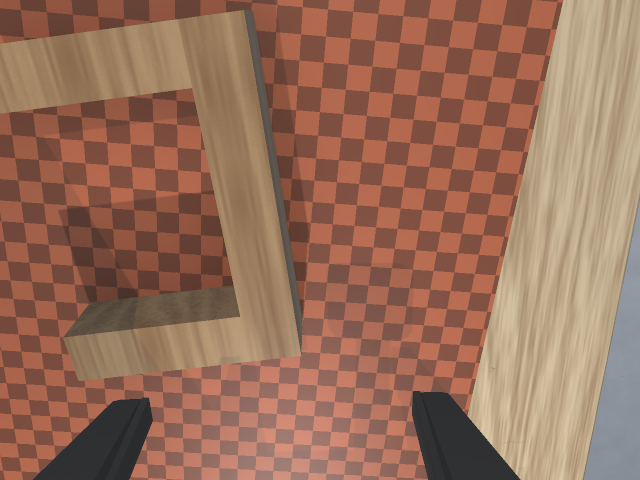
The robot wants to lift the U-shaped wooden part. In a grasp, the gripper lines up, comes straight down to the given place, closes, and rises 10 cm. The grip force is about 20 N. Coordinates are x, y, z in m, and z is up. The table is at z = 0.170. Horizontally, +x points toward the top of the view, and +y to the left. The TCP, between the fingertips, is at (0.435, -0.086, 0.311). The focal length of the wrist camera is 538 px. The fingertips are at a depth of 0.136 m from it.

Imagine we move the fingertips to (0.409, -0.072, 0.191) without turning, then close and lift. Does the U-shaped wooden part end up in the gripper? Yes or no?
Yes

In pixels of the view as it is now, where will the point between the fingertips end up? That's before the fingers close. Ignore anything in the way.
(266, 281)

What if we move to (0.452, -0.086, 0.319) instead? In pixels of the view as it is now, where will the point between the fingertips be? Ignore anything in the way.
(278, 367)

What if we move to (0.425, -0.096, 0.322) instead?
(320, 465)

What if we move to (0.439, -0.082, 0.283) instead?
(273, 331)

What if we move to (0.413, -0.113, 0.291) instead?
(375, 418)

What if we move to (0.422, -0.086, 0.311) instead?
(283, 444)

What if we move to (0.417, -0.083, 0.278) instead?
(277, 383)

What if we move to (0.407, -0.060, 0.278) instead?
(210, 405)

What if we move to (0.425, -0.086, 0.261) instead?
(290, 331)
